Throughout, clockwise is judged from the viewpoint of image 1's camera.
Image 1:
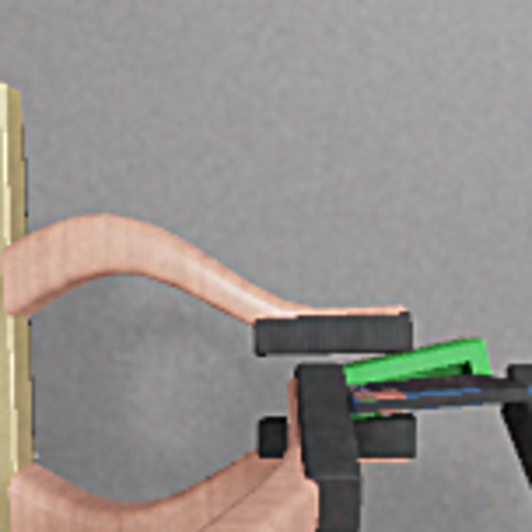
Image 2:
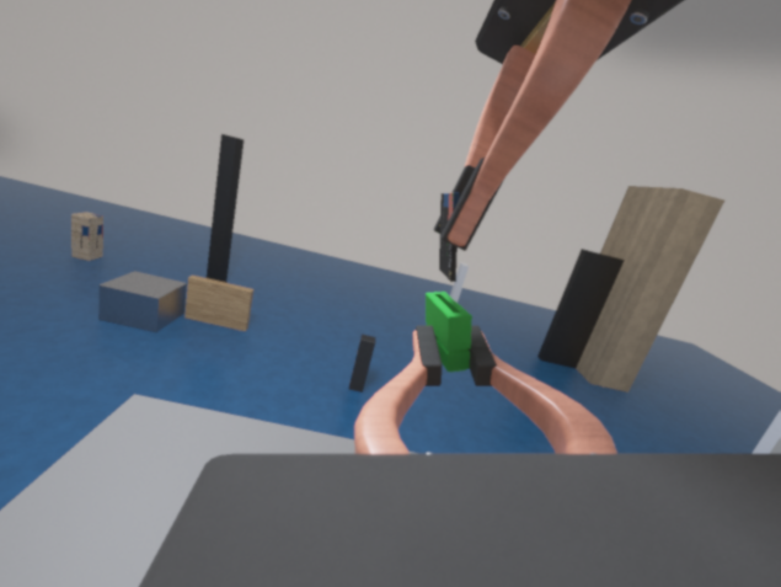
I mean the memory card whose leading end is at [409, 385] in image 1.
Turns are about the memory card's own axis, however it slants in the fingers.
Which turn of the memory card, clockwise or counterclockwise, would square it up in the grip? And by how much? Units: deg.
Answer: clockwise, 5 degrees
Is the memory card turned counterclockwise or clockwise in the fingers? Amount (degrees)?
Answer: counterclockwise, 5 degrees
